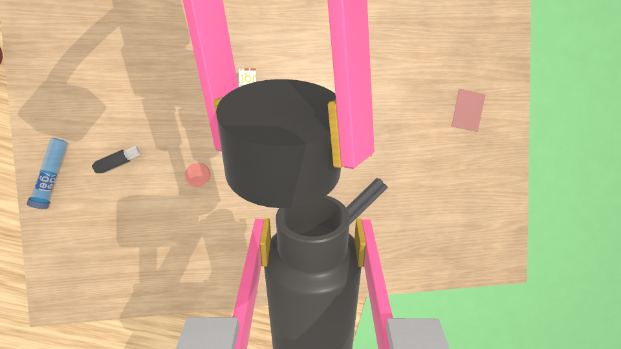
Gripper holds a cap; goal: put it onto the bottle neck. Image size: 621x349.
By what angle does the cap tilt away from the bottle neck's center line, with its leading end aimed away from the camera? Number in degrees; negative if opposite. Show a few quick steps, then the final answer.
Leading end at [283, 168]
10 mm back along its center line: [282, 139]
If it were straight, that would be at [281, 137]
The difference has a component of 1.7 px closer to the camera
At about 1.83 px/mm, that's 1.7 / 1.83 = 0.9 mm
Its back end leans asin(0.9 / 10) = 5° that way, so its leading end points farther from the camera
So: 5

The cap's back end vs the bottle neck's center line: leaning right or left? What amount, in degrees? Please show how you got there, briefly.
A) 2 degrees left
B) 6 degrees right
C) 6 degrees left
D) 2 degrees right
Leading end at [283, 168]
10 mm back along its center line: [282, 139]
If it were straight, that would be at [281, 137]
The difference has a component of 1.3 px right
At about 3.73 px/mm, that's 1.3 / 3.73 = 0.3 mm
Its back end leans asin(0.3 / 10) = 2° that way, so its leading end points left
So: D

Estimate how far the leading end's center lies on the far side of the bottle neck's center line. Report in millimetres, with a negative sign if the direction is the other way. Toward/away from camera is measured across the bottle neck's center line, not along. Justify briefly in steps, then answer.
Leading end at [283, 168], bottle neck at [312, 215]
Gap along the axis ≈ 29.2 mm
Pushed straight on, it lands at [287, 241]
Its miss has a component of 25.9 px closer to the camera
Scale that way ≈ 2.0 px/mm
Offset = 25.9 / 2.0 = 13.0 mm
So: -13.0

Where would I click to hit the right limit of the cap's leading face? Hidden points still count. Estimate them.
[340, 168]

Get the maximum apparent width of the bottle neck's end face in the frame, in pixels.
71 px

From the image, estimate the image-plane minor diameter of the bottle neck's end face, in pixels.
47 px

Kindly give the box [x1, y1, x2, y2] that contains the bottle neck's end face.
[277, 193, 348, 240]

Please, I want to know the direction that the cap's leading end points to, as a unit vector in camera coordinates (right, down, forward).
[-0.04, 0.77, 0.64]

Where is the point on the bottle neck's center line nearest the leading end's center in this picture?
[312, 144]

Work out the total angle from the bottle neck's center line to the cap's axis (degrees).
6 degrees
